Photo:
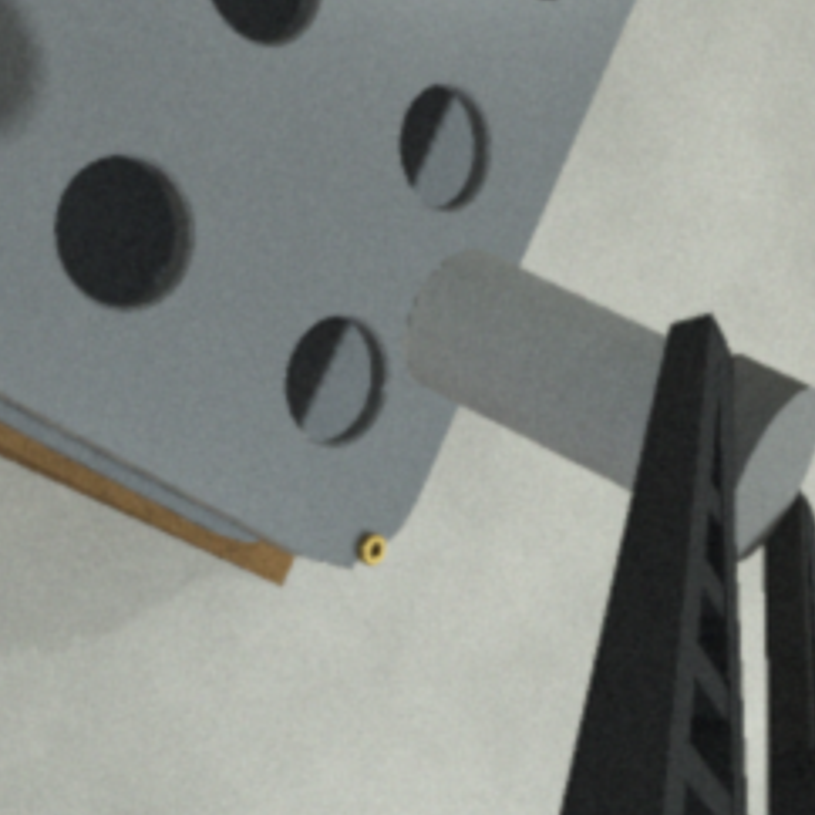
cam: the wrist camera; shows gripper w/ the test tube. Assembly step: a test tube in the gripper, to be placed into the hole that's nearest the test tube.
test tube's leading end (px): (447, 315)
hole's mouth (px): (127, 232)
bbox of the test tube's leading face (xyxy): [402, 252, 489, 376]
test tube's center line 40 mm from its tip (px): (752, 464)
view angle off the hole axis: 35°
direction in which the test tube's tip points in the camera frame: [-0.86, -0.42, 0.30]
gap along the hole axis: 47 mm
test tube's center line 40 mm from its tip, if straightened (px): (747, 355)
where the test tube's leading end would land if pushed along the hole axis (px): (176, 278)

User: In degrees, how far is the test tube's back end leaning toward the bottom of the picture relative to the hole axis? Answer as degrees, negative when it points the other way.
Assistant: 16

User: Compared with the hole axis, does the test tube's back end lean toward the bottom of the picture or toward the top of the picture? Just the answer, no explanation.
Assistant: down

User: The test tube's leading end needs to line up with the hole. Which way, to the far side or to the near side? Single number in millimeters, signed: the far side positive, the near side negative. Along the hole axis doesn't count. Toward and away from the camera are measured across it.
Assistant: -8

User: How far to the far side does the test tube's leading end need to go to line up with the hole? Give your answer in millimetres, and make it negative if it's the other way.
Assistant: -8

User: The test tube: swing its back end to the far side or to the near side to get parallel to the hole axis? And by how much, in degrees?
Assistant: near side, 11°

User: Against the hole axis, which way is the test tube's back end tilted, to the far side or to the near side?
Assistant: far side

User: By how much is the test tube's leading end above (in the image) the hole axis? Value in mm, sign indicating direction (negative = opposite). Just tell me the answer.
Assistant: -5

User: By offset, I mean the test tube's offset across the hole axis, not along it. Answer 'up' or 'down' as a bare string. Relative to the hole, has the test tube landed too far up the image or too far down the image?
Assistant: down
